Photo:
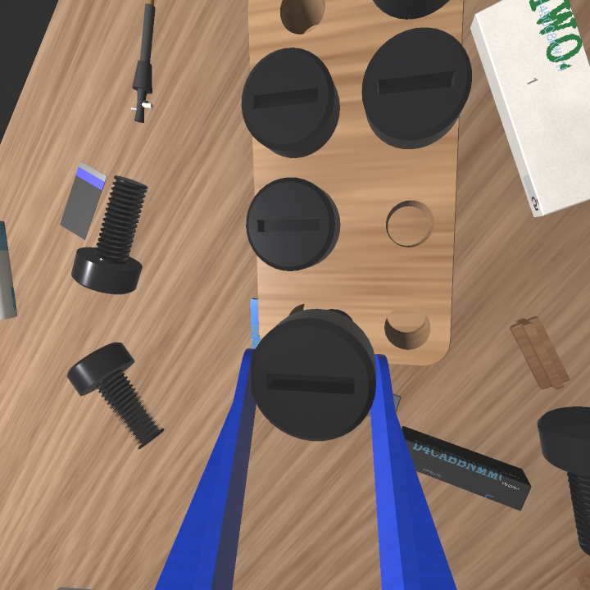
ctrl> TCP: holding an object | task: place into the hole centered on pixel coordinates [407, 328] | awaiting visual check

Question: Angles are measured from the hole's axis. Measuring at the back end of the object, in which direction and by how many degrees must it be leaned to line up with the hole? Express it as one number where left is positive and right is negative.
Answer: +3°
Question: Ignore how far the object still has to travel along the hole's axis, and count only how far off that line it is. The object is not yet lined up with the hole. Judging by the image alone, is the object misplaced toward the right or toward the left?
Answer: Toward the left
